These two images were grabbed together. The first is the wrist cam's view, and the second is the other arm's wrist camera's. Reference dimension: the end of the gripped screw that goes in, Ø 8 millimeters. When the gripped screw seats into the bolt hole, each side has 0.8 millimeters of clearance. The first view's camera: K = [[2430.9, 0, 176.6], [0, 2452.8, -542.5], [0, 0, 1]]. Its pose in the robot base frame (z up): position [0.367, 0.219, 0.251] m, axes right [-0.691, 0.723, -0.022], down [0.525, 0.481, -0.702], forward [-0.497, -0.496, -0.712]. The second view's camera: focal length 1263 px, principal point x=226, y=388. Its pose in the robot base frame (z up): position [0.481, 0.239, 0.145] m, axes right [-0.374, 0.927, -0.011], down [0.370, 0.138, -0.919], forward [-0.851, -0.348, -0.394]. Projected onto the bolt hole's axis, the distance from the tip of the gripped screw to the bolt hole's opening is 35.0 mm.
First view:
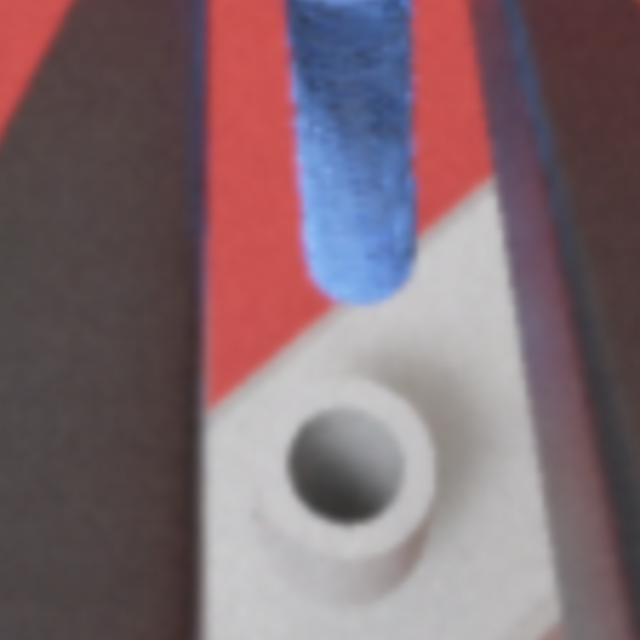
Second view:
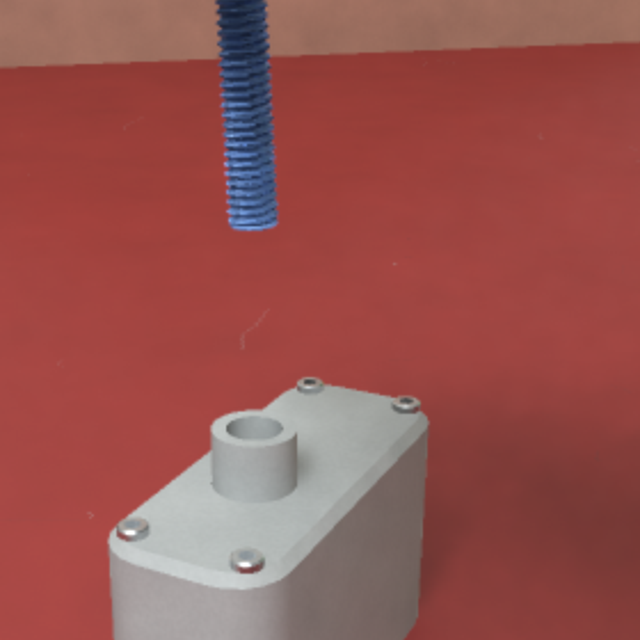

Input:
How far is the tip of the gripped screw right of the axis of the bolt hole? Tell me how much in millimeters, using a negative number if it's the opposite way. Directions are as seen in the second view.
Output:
0.0
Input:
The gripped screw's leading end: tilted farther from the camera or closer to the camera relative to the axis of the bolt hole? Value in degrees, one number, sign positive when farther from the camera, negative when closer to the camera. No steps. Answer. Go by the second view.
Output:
1.6
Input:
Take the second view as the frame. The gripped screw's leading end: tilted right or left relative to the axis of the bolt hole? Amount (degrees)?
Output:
right, 2.9 degrees
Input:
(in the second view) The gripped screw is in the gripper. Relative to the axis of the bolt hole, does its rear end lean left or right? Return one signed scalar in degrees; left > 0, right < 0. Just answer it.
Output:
2.9
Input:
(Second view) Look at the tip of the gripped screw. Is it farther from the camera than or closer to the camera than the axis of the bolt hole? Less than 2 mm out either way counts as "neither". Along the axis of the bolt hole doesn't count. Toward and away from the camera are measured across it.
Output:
neither
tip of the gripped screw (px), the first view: x=361, y=254
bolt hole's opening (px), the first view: x=345, y=465
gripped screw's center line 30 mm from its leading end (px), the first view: x=349, y=26
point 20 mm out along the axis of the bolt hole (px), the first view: x=353, y=354
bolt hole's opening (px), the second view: x=254, y=428
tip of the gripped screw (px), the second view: x=253, y=224
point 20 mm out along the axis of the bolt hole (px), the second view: x=253, y=315
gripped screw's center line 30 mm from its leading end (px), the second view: x=242, y=27
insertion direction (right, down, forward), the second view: [0.01, 0.92, 0.39]
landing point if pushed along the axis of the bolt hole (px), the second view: x=254, y=427
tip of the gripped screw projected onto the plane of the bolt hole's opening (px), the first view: x=347, y=461
